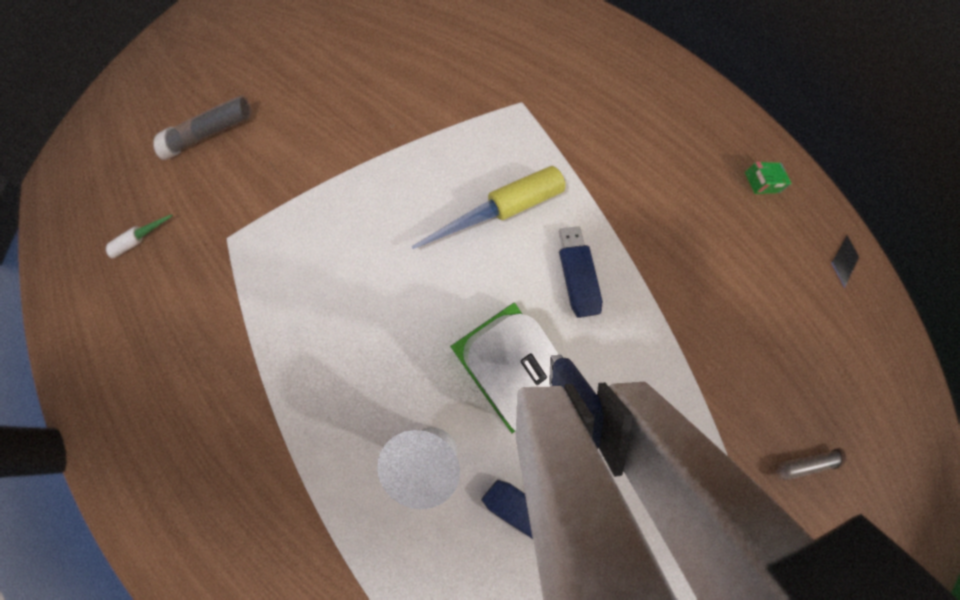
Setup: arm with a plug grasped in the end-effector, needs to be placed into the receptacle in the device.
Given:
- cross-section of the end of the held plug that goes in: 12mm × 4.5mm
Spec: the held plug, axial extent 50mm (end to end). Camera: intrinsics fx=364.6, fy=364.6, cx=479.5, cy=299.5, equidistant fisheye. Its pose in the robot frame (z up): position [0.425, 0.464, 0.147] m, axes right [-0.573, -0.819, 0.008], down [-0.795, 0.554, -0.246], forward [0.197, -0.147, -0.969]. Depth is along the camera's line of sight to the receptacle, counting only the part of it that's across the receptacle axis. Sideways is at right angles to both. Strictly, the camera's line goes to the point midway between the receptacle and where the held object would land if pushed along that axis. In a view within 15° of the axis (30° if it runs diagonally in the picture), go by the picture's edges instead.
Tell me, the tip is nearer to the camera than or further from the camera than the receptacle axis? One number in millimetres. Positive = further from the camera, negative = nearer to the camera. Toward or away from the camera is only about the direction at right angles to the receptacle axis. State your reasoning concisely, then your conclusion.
Tip at [555, 369], receptacle at [534, 369]
Gap along the axis ≈ 17.6 mm
Pushed straight in, it lands at [541, 364]
Its miss has a component of 4.8 px further from the camera
Scale that way ≈ 2.19 px/mm
Offset = 4.8 / 2.19 = 2.2 mm
So: 2.2
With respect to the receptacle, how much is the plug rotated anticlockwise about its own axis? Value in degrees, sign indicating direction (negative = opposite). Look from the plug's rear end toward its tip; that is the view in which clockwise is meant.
-33
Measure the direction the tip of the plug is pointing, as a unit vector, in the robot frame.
[0.32, -0.23, -0.92]
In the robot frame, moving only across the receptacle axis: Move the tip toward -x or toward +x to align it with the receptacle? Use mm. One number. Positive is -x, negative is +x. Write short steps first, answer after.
Move toward the bottom of the picture ≈ 3.3 mm, along [-0.52, 0.84, -0.12]
Move further from the camera ≈ -2.2 mm, along [-0.82, -0.54, -0.19]
x: 3.3 × -0.52 + -2.2 × -0.82 = 0.1 mm
So: -0.1
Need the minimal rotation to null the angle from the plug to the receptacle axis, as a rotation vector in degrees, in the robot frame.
[13, 6, 3]
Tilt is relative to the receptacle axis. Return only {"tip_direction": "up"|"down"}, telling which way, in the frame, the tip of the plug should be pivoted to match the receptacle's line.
{"tip_direction": "down"}
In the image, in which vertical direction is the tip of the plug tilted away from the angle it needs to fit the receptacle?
Up
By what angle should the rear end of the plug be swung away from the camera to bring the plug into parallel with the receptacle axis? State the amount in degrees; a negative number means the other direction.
2
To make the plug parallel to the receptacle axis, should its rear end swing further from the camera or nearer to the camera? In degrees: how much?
Further, 2 degrees
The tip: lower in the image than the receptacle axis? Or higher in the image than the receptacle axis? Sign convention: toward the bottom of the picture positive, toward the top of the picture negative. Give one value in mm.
-3.3
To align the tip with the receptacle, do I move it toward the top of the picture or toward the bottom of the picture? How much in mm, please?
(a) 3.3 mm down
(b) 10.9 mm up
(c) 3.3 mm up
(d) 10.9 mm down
a
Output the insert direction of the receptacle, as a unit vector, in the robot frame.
[0.23, 0.00, -0.97]
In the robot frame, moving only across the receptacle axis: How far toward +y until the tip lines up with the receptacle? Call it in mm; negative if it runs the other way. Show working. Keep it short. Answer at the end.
Move toward the bottom of the picture ≈ 3.3 mm, along [-0.52, 0.84, -0.12]
Move further from the camera ≈ -2.2 mm, along [-0.82, -0.54, -0.19]
y: 3.3 × 0.84 + -2.2 × -0.54 = 4.0 mm
So: 4.0
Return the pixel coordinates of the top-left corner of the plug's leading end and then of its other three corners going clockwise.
[550, 354], [561, 354], [559, 383], [548, 384]
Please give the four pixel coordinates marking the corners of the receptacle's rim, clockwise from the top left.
[521, 361], [530, 354], [546, 377], [537, 384]
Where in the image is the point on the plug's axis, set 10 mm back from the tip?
[560, 378]
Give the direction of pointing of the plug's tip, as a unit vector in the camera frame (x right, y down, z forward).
[0.00, -0.16, 0.99]
